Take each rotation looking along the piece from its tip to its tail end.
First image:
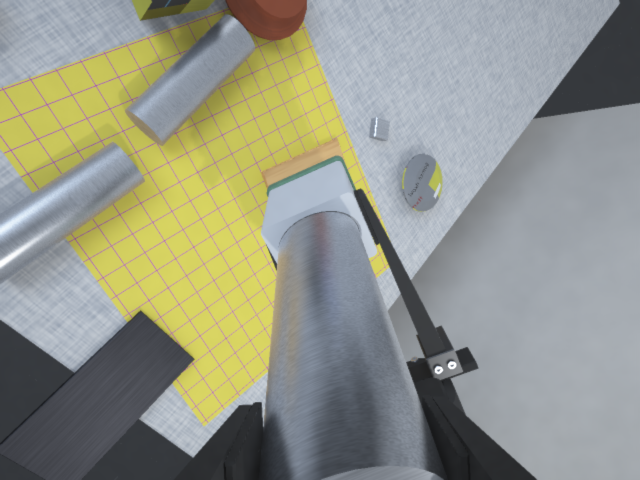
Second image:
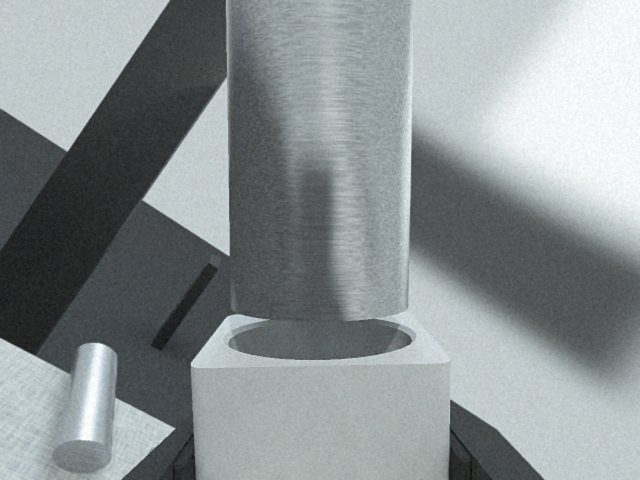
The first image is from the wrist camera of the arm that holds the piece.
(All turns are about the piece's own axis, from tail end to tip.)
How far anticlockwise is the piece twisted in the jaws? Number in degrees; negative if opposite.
-24
